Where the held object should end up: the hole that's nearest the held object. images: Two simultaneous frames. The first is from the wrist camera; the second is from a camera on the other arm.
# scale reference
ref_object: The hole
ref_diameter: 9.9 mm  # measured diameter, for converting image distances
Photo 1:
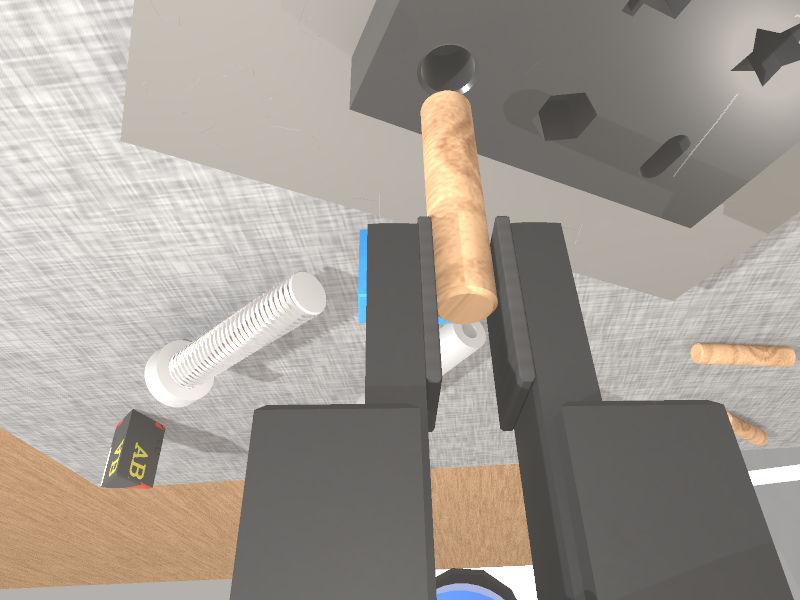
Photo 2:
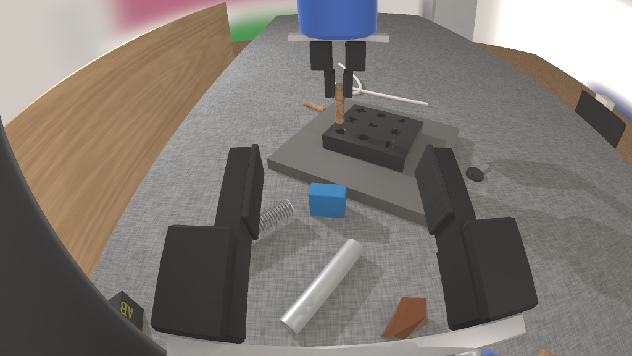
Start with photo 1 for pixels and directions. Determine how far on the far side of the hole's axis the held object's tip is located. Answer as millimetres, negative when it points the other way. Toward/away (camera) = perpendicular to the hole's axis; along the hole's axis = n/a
-0.2
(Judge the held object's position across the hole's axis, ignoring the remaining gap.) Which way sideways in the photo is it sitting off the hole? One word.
left
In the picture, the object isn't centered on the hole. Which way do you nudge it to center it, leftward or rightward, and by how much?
Rightward, 1.2 mm
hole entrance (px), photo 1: (448, 71)
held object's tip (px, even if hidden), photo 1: (445, 109)
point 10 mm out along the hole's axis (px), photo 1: (452, 106)
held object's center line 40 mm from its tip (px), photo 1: (464, 301)
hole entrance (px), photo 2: (340, 130)
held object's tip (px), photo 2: (339, 122)
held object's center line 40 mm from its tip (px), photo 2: (339, 85)
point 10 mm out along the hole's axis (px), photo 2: (340, 122)
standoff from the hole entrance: 10.7 mm
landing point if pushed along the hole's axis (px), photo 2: (339, 130)
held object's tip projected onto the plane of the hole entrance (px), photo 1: (441, 71)
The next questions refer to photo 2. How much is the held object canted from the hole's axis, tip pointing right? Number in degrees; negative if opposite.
0
